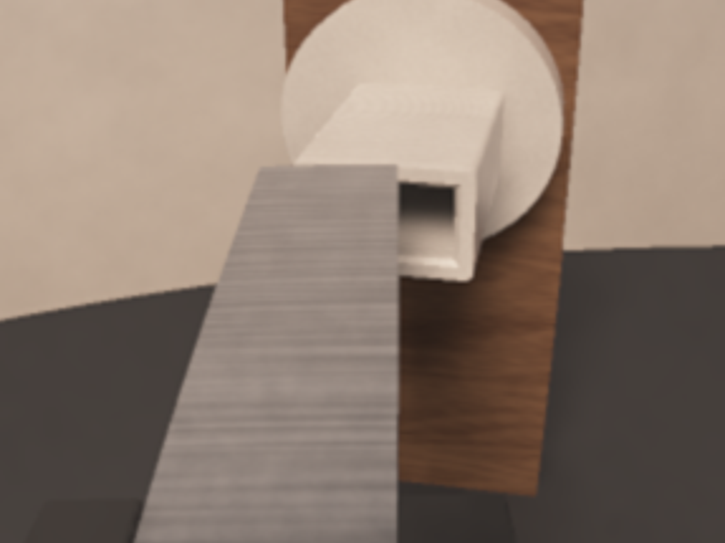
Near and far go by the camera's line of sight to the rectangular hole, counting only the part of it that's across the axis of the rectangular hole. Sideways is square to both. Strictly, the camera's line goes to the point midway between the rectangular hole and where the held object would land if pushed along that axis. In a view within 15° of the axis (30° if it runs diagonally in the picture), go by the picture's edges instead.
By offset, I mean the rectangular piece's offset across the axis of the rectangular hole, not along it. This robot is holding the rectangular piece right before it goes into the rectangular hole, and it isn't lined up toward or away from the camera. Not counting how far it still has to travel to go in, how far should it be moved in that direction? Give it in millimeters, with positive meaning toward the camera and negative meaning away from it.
-4 mm

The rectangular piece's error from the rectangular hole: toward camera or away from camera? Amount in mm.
Toward camera, 4 mm.

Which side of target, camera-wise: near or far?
Near.

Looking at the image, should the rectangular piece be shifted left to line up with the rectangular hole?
No

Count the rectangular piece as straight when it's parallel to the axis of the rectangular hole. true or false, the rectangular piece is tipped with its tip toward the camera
false

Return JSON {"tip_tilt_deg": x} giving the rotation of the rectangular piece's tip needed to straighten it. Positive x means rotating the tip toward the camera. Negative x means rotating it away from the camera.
{"tip_tilt_deg": 5.8}

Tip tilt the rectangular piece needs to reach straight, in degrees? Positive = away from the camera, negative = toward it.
-5.8°

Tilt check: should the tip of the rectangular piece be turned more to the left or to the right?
right
